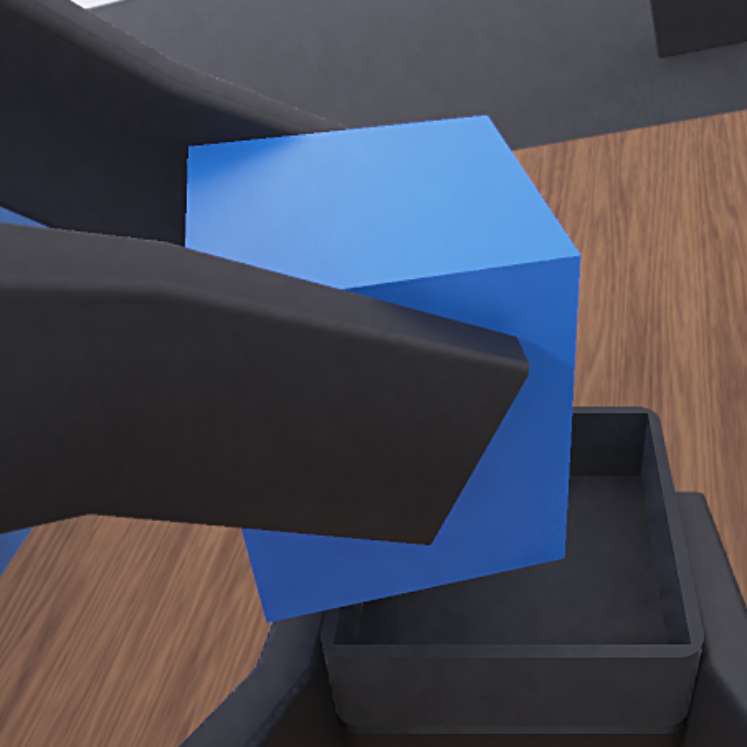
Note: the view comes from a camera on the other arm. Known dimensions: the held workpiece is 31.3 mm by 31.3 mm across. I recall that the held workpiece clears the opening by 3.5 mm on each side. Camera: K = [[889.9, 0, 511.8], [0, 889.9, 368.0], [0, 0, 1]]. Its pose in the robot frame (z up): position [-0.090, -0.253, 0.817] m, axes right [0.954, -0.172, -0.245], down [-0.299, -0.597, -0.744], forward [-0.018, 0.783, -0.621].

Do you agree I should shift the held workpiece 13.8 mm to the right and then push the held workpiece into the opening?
Not yet. Turn the held workpiece 15° clockwise, as seen from its back end. Then make that move, and push it straight in.
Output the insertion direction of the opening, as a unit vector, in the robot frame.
[-0.25, 0.00, -0.97]
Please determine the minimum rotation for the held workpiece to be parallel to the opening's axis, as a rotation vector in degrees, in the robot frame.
[0, 0, 0]
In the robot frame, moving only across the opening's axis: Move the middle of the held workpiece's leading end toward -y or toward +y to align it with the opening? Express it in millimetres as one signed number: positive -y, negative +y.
-0.1
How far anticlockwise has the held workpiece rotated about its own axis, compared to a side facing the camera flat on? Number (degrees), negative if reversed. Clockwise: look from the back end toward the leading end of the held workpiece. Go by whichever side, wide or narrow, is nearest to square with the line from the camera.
5
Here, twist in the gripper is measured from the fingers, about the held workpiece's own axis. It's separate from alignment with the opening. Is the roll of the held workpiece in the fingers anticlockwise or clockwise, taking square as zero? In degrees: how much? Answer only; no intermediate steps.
0°
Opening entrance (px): [512, 513]
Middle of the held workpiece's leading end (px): [395, 486]
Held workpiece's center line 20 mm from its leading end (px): [380, 347]
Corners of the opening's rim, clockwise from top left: [376, 413], [647, 413], [691, 644], [333, 644]
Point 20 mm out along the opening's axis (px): [512, 386]
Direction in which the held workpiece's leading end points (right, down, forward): [0.00, 0.80, 0.61]
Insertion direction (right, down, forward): [0.00, 0.80, 0.61]
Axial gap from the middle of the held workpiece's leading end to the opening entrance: 7.1 mm
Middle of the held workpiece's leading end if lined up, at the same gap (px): [512, 471]
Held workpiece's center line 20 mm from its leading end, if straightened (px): [380, 347]
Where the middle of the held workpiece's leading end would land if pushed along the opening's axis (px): [400, 528]
